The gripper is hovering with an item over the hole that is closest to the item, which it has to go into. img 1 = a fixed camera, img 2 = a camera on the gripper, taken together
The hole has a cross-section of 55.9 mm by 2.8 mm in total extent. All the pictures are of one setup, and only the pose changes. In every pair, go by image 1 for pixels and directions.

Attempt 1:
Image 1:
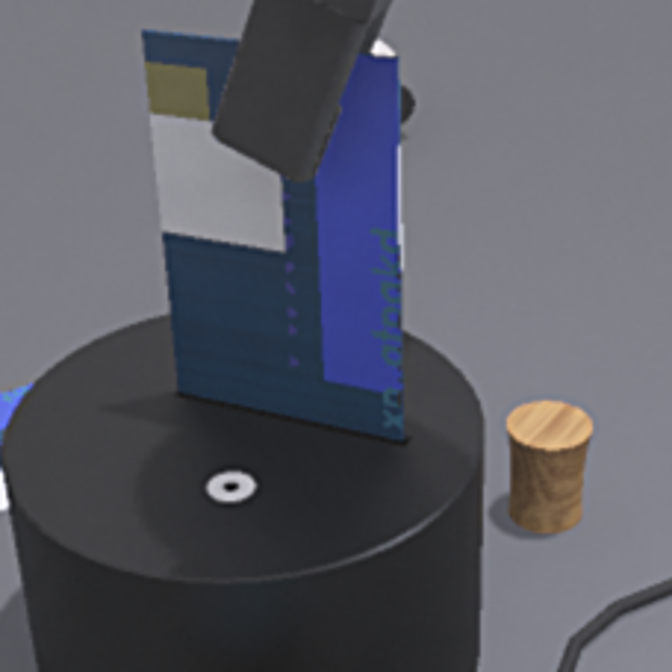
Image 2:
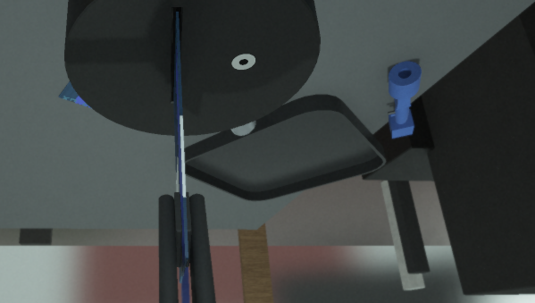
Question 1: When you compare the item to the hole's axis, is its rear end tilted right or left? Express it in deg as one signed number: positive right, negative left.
0

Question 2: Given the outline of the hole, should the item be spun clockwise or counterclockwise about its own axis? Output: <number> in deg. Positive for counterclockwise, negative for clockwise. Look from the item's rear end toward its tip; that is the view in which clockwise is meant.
0

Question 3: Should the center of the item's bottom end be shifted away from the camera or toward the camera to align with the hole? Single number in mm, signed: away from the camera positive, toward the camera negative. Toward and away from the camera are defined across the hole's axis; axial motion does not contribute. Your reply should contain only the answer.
0.0

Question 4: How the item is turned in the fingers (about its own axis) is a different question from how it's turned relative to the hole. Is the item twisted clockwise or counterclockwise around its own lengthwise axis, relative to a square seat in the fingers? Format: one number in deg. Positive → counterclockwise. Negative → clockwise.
0

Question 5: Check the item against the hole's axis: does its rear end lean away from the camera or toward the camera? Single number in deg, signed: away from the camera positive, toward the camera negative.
0

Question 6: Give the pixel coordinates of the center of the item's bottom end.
(287, 414)

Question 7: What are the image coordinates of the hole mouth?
(287, 415)

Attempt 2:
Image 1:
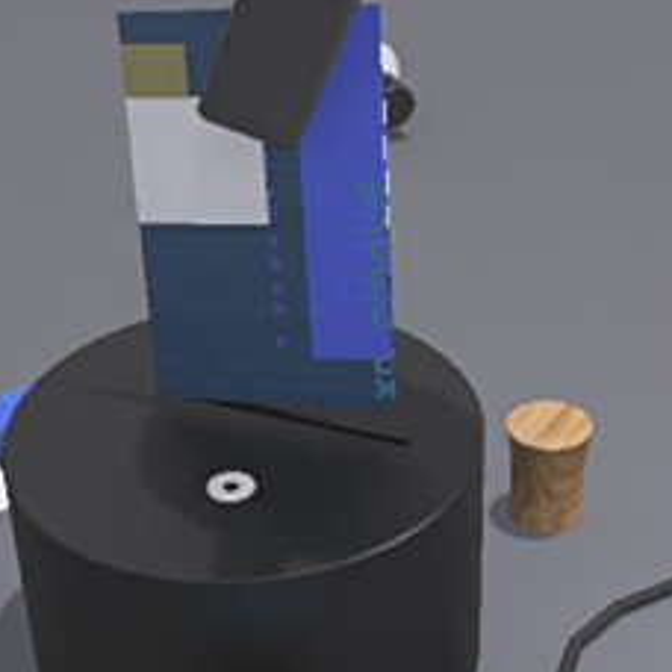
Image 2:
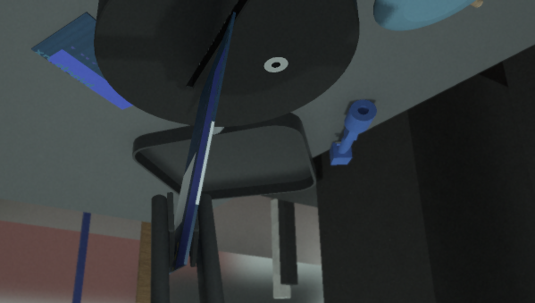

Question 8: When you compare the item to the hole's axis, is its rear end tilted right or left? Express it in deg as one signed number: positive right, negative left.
-1

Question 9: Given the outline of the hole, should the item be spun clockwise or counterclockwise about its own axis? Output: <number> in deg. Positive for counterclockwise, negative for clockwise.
-10

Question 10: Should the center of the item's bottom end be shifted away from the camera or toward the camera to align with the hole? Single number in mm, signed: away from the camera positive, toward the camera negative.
0.5

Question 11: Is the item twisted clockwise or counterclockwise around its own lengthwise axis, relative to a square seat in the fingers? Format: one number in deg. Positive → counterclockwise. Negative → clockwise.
-7

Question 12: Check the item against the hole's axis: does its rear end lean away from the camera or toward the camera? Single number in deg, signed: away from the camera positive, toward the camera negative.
9

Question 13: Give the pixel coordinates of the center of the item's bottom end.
(274, 403)

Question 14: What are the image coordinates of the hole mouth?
(287, 415)

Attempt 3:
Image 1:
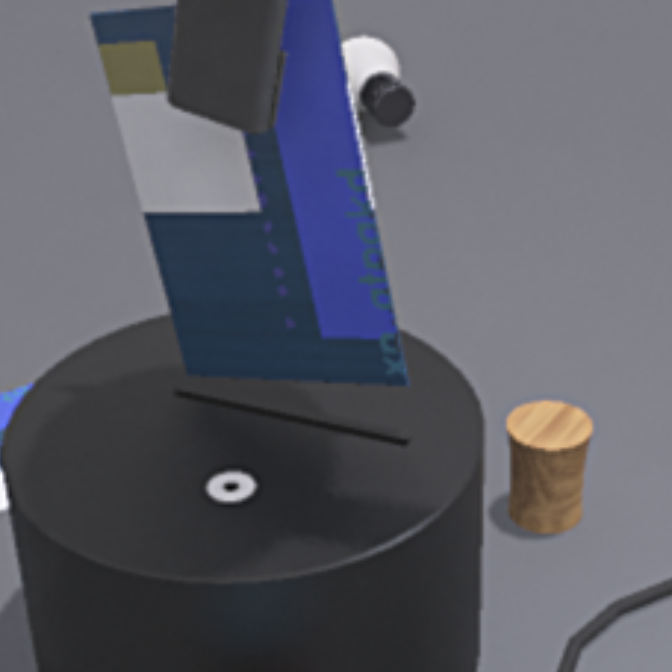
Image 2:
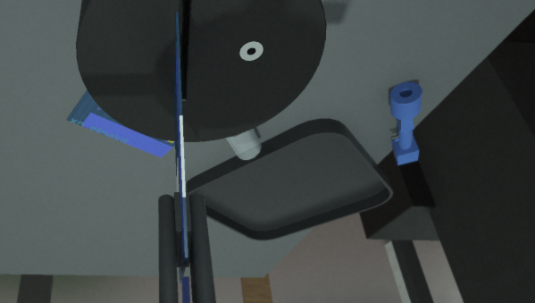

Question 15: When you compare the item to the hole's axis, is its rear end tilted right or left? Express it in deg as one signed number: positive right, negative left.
-9

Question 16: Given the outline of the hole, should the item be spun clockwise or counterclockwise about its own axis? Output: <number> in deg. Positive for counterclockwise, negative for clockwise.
0

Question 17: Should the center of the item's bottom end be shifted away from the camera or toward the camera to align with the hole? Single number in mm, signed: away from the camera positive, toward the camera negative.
-3.5

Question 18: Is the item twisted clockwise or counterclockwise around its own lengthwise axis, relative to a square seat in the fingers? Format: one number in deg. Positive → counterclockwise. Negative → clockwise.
0

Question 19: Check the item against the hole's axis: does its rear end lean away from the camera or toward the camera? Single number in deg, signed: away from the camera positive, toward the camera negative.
4

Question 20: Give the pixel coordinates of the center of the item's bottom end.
(294, 380)

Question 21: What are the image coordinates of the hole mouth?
(287, 415)
